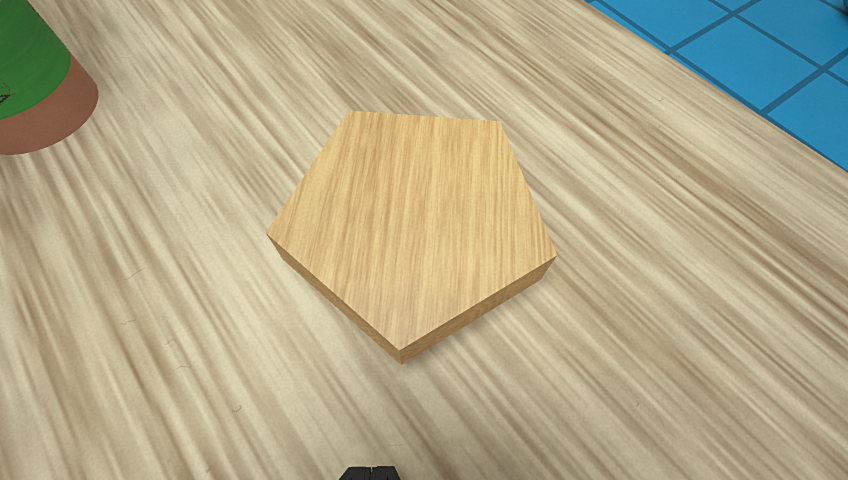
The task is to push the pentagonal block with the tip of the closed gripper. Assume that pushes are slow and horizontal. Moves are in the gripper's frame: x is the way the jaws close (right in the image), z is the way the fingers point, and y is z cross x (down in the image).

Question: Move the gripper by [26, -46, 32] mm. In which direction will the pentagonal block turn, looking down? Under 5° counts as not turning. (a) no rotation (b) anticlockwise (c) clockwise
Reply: b

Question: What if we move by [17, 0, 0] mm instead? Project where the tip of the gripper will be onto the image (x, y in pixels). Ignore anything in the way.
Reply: [444, 475]
